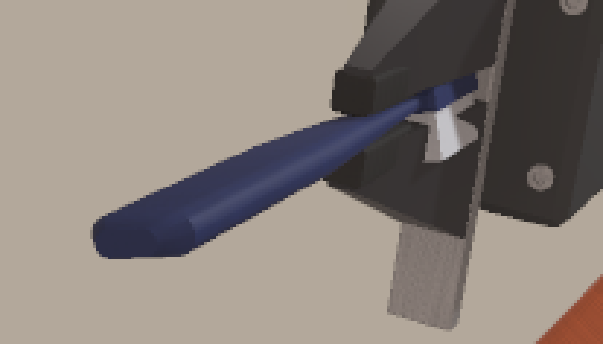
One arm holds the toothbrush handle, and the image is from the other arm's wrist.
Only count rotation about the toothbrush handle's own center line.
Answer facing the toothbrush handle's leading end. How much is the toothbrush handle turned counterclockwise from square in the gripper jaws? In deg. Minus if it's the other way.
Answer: 18

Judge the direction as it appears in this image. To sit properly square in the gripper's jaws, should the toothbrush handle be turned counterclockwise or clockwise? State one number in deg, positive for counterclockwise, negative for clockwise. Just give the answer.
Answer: -18
